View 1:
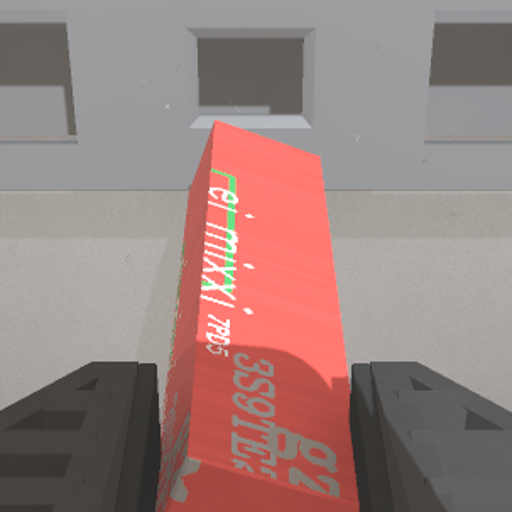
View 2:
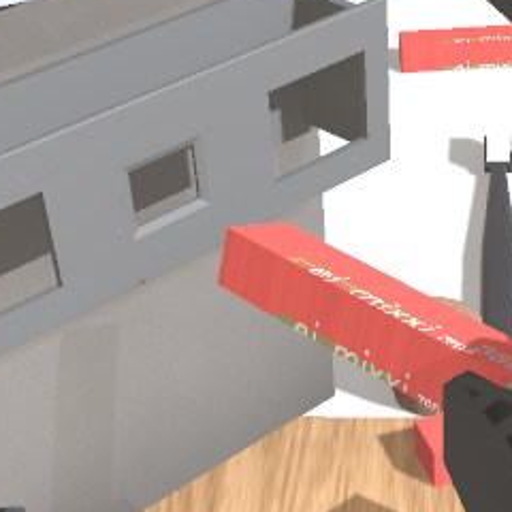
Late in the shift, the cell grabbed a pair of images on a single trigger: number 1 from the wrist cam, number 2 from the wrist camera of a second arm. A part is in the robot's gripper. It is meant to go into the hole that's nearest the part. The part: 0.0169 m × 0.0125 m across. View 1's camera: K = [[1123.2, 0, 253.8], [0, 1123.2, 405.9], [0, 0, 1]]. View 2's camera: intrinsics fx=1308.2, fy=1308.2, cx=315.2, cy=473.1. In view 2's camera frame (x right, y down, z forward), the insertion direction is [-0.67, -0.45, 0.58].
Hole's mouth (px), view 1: (250, 79)
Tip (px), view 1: (253, 174)
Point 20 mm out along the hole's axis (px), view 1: (250, 120)
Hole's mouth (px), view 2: (167, 187)
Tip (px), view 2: (251, 252)
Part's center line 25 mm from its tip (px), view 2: (331, 296)
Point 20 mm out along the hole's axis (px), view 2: (225, 217)
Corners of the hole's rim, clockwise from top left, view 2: (130, 174), (196, 144), (203, 199), (139, 229)
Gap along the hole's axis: 27.2 mm
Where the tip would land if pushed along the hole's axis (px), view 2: (173, 209)
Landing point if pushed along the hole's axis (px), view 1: (253, 113)
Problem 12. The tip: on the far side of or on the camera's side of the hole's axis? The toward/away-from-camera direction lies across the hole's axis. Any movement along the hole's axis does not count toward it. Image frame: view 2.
Far side
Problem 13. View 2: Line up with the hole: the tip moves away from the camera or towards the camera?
Towards
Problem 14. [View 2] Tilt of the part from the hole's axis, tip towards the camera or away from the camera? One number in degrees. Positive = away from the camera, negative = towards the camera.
0
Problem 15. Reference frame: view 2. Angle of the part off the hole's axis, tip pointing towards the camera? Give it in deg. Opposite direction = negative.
0
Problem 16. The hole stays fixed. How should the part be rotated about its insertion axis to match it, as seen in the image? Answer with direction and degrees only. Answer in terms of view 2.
counterclockwise 20 degrees
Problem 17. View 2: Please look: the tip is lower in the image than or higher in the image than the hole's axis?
Lower
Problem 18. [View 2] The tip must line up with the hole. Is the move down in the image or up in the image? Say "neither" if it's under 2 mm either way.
Up
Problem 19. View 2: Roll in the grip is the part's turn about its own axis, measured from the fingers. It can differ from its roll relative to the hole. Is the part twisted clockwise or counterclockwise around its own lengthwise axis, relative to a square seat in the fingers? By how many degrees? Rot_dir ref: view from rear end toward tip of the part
20° clockwise
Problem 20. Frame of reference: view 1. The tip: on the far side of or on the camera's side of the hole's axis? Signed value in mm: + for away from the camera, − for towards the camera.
5.9
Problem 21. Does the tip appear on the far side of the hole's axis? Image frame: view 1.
Yes
